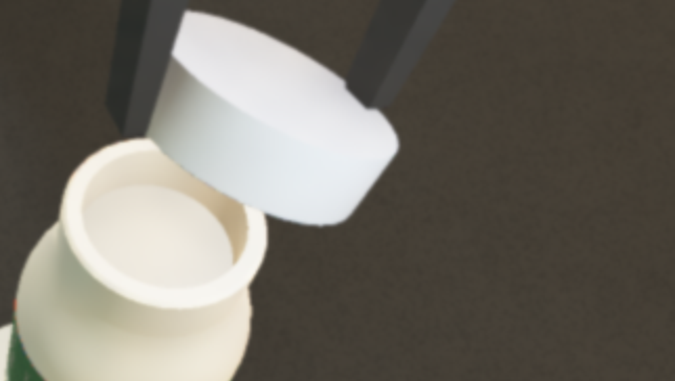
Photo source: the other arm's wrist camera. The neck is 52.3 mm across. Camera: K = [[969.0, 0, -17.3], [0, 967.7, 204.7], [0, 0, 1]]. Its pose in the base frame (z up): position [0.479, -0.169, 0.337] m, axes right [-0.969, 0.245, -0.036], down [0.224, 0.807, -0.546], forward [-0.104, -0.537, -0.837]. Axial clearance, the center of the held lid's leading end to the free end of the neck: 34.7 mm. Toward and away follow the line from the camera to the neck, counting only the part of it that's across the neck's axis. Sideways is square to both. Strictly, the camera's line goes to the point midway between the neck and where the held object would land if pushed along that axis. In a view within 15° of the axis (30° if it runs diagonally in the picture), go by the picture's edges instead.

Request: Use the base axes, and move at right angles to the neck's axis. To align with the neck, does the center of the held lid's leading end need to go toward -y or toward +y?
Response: -y
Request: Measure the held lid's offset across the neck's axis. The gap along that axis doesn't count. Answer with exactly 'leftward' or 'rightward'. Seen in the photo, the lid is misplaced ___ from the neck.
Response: rightward
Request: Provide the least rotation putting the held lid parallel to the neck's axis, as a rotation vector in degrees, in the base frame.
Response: [-15, 24, -1]
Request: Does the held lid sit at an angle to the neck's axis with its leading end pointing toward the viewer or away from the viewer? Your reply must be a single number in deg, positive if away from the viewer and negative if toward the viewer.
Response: -27
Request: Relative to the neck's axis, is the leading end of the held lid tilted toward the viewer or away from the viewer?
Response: Toward
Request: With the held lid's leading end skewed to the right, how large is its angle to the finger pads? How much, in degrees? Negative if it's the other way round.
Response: -19
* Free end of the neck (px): (164, 216)
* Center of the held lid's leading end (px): (237, 144)
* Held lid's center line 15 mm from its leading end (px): (272, 88)
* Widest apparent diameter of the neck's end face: 200 px
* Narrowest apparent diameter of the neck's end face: 157 px
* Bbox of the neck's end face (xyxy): [66, 139, 262, 302]
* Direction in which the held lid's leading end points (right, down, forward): [-0.37, 0.77, 0.51]
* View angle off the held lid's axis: 69 degrees
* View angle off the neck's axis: 37 degrees
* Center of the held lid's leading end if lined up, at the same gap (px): (195, 129)
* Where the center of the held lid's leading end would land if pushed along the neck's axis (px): (201, 229)
